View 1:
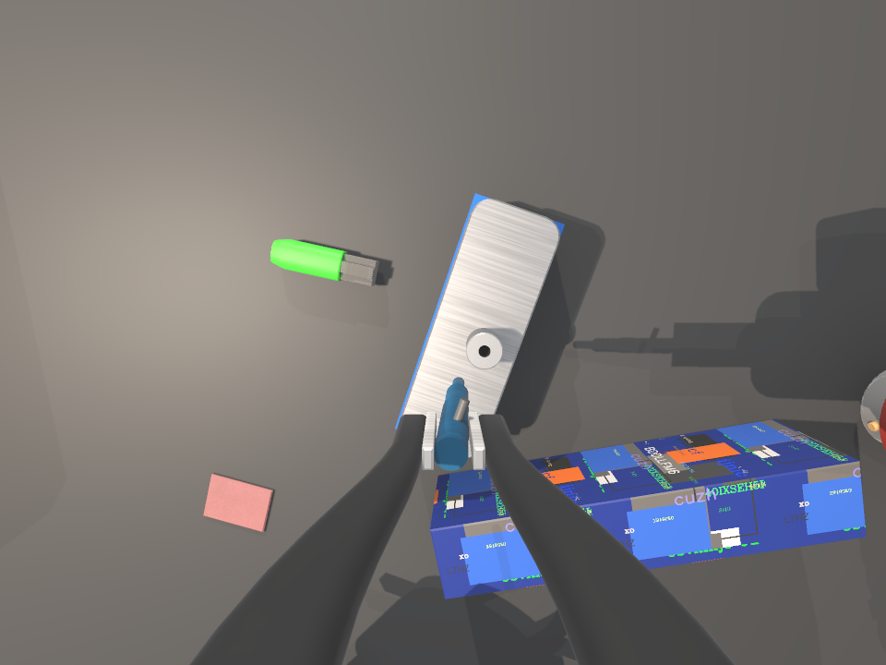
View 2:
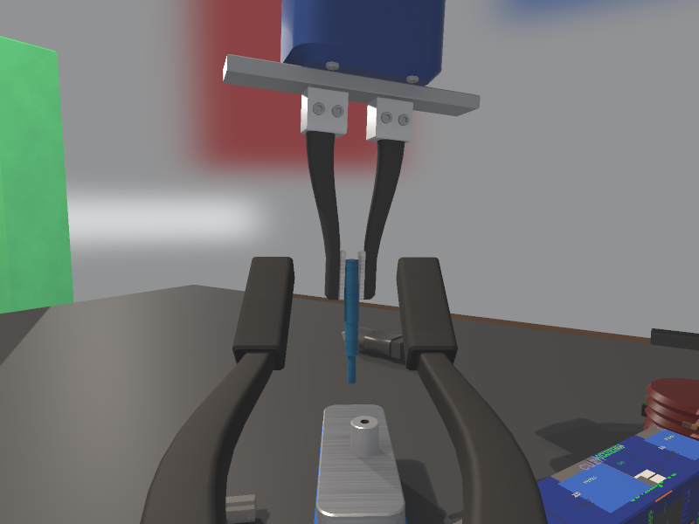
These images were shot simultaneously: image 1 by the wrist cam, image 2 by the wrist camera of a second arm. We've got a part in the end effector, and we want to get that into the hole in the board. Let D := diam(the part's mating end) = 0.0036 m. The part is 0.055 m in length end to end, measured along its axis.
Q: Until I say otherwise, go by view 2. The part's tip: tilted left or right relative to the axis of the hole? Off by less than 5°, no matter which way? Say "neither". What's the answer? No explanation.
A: neither
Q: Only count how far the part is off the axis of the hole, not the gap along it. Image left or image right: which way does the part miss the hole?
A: Image left
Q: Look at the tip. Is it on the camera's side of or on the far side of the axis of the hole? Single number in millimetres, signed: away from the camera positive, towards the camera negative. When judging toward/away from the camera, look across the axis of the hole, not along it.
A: -8.6
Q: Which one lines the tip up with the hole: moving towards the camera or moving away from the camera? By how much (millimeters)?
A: away, 8.6 mm
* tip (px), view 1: [458, 382]
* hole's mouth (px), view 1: [484, 351]
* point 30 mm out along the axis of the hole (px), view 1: [488, 369]
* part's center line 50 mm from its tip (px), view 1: [451, 443]
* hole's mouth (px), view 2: [364, 421]
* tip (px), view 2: [351, 382]
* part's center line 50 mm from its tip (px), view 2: [351, 271]
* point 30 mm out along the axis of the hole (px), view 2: [364, 359]
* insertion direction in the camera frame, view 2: [0.00, 0.99, 0.10]
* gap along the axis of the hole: 22.3 mm
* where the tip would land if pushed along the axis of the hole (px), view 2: [352, 430]
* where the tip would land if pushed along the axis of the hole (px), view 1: [460, 367]
